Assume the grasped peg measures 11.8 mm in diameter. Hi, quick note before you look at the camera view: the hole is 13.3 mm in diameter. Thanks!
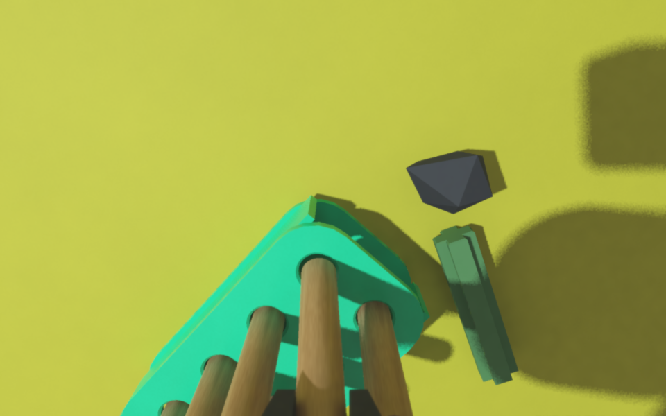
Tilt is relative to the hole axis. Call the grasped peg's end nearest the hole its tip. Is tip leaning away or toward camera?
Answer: toward
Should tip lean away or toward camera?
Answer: away
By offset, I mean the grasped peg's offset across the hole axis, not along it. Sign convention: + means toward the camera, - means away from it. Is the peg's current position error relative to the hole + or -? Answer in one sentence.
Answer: The error is +.
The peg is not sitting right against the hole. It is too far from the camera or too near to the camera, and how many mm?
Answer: Too near to the camera, by 1 mm.
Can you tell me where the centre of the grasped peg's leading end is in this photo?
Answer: [318, 273]
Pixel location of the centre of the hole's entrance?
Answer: [317, 272]
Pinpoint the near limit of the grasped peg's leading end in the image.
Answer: [320, 258]
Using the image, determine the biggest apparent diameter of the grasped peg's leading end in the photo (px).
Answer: 35
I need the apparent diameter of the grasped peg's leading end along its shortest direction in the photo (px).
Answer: 29
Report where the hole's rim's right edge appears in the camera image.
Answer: [336, 273]
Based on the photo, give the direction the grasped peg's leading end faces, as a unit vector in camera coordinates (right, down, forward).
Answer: [-0.03, -0.43, 0.90]
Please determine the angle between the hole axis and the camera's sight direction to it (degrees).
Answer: 25
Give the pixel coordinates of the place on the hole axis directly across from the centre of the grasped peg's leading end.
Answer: [317, 275]
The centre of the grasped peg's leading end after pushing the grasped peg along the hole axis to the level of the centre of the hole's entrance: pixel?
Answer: [319, 270]
